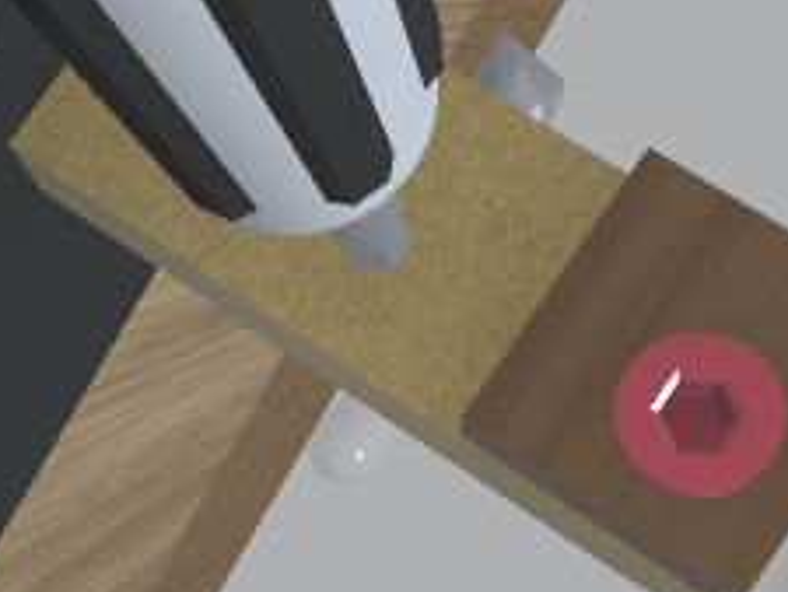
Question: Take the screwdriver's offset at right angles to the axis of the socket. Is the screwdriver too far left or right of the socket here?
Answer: left

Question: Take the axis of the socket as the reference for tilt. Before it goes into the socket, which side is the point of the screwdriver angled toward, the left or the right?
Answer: It's angled toward the right.

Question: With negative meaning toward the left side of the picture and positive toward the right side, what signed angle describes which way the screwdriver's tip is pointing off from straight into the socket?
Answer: +7°

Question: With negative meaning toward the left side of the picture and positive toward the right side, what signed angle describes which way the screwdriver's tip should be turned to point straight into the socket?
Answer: -7°

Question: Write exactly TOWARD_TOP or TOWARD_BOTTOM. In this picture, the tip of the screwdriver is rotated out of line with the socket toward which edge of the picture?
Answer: TOWARD_TOP

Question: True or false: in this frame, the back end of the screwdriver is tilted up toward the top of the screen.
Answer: False

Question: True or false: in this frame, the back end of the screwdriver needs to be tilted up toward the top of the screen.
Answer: True

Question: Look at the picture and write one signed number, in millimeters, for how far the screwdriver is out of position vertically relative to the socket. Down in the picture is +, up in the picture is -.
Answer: -20.6 mm

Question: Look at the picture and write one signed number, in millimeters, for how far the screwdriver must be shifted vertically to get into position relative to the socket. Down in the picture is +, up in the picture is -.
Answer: +20.6 mm
